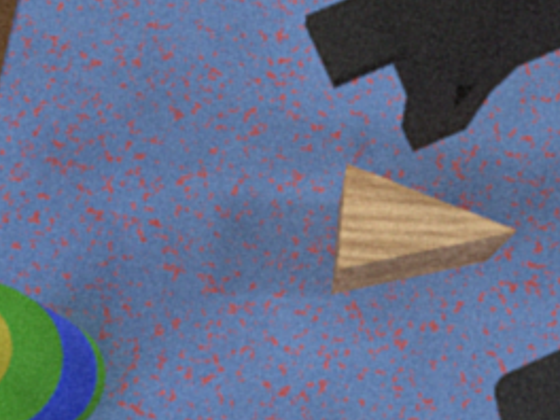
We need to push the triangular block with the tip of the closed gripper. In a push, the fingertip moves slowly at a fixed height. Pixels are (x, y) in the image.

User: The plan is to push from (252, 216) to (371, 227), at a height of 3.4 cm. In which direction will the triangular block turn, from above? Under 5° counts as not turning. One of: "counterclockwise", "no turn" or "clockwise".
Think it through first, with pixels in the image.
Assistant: In the image, it goes mostly right.
The center of mass is at (392, 238). Projected to the push's height, it's at (396, 229).
The push's line passes through the center of mass.
Pushing right, through the center of mass, slides it with almost no turn.
Answer: no turn
